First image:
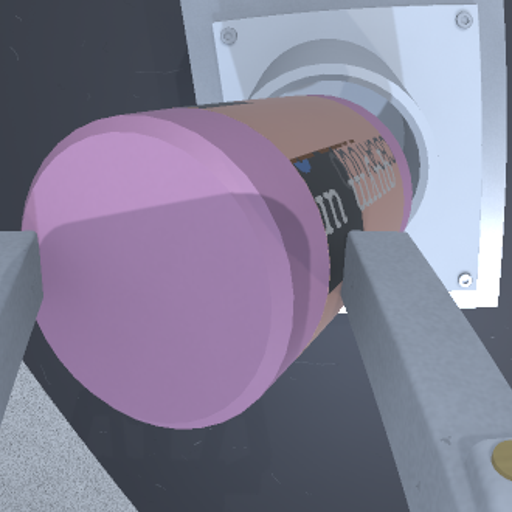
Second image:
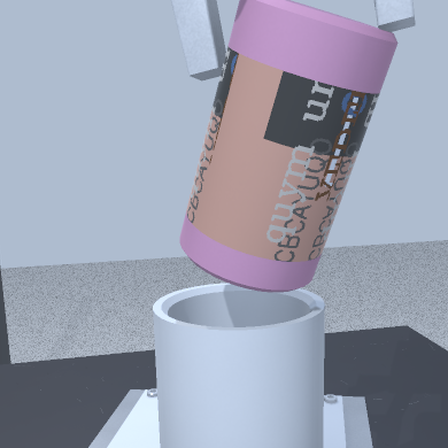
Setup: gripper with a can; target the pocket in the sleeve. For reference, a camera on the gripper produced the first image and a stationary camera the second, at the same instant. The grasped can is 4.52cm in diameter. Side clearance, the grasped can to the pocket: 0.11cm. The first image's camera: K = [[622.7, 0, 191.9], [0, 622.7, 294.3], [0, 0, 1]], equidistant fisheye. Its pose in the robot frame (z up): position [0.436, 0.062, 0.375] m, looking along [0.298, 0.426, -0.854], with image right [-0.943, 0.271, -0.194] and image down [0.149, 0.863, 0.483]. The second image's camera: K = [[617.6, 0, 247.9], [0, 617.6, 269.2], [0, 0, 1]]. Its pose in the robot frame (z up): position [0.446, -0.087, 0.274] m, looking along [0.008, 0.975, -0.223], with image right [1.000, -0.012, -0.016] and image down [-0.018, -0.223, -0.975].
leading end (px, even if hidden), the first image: (321, 188)
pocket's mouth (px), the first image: (332, 170)
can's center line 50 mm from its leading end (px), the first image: (226, 236)
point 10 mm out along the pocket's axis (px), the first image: (332, 182)
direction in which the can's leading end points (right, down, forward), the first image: [0.51, -0.31, 0.80]
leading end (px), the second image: (245, 259)
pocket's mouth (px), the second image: (238, 303)
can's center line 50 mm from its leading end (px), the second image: (291, 110)
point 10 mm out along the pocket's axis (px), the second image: (238, 273)
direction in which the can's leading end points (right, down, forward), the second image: [-0.27, 0.87, 0.41]
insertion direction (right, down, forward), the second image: [0.02, 0.97, 0.22]
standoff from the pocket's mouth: 14.9 mm
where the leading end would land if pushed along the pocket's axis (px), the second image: (246, 303)
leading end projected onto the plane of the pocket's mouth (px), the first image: (321, 169)

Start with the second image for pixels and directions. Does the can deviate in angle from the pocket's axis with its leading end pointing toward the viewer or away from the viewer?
away

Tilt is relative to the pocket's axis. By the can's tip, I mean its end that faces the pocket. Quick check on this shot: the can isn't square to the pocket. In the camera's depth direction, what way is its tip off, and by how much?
Away from the camera, 13°

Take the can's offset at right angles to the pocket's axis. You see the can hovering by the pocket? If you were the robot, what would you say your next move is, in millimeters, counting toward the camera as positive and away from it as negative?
-0.8 mm

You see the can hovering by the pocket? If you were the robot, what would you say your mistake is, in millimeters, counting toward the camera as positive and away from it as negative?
+0.8 mm

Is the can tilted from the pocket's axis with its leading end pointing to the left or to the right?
left

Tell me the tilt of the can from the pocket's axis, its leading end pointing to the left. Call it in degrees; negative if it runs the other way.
16
